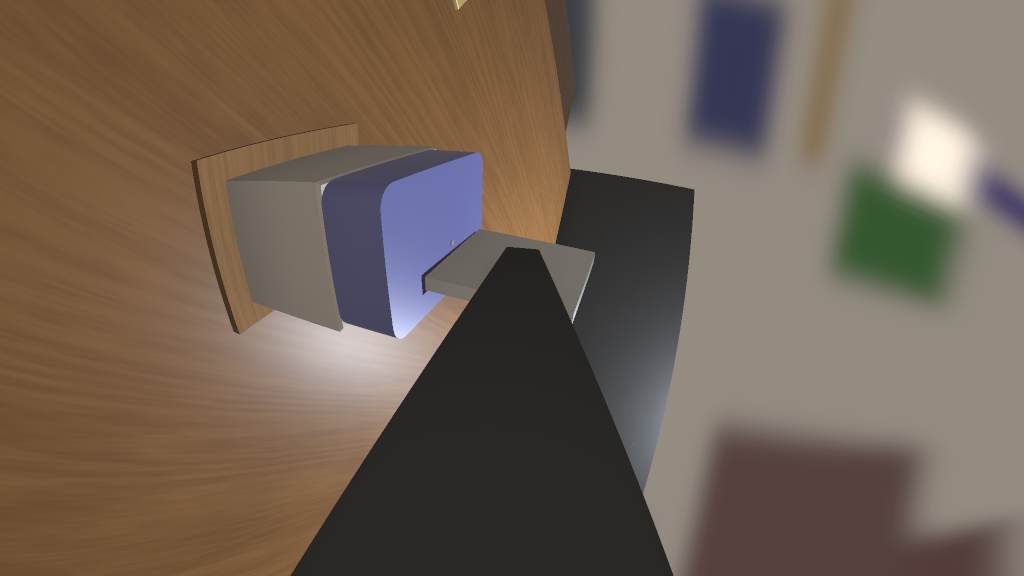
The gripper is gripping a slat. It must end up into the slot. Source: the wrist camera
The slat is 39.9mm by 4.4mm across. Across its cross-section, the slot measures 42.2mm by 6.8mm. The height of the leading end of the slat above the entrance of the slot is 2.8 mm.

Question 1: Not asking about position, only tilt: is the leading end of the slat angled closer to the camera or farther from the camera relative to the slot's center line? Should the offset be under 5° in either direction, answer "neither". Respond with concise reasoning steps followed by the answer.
If it were straight, the slat would be seen about 66° from end-on
It's seen about 66° from end-on
Its back end leans 66 - 66 = 0°
Answer: neither
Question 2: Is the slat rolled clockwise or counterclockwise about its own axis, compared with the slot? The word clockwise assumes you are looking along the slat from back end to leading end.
counterclockwise
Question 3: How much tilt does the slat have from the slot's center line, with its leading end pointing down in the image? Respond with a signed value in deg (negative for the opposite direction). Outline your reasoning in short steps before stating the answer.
Leading end at (454, 255)
30 mm back along its center line: (542, 274)
If it were straight, that would be at (543, 271)
The difference has a component of 3.6 px down in the image
At about 3.22 px/mm, that's 3.6 / 3.22 = 1.1 mm
Its back end leans asin(1.1 / 30) = 2° that way, so its leading end points up in the image
Answer: -2
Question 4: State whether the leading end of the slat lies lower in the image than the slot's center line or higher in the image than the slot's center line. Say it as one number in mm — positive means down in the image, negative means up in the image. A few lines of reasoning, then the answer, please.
Leading end at (454, 255), slot at (452, 259)
Gap along the axis ≈ 2.8 mm
Pushed straight in, it lands at (447, 254)
Its miss has a component of 3.9 px up in the image
Scale that way ≈ 2.94 px/mm
Offset = 3.9 / 2.94 = 1.3 mm
Answer: -1.3
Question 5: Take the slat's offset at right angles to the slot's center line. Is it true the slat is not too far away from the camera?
Yes
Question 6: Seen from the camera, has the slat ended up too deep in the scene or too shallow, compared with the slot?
Too shallow
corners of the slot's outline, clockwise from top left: (421, 275), (475, 230), (475, 247), (422, 295)
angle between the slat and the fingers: 75°
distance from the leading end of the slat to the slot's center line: 4.7 mm
